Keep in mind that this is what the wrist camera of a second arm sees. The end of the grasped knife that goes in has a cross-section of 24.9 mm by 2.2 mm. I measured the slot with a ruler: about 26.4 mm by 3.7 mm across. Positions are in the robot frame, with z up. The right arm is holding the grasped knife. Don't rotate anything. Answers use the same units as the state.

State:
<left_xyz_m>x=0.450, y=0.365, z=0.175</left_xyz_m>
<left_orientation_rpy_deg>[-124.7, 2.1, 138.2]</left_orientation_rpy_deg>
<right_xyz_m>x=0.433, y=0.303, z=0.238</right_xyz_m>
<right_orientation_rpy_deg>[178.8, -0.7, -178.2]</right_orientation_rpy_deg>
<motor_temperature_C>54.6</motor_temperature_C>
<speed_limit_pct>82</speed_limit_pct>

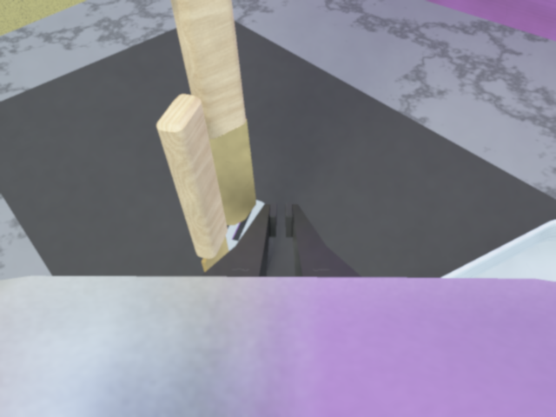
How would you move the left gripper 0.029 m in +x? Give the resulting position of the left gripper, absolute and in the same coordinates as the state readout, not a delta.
x=0.479, y=0.365, z=0.175
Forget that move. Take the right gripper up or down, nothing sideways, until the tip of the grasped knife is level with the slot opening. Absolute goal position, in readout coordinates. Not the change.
x=0.433, y=0.303, z=0.227
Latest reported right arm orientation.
[178.8, -0.7, -178.2]
